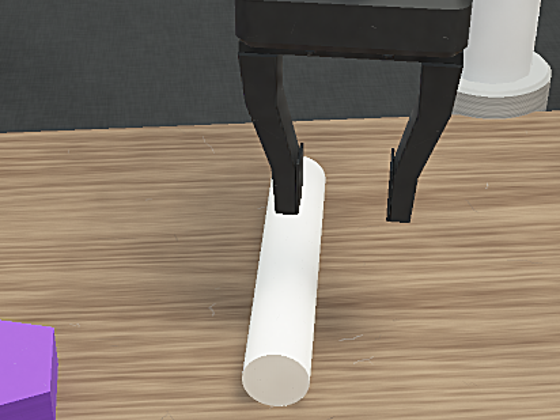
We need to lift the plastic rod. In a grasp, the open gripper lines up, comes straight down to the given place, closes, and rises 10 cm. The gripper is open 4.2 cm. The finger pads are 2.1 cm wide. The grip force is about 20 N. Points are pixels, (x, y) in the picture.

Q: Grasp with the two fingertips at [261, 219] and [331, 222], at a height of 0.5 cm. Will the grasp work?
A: Yes.
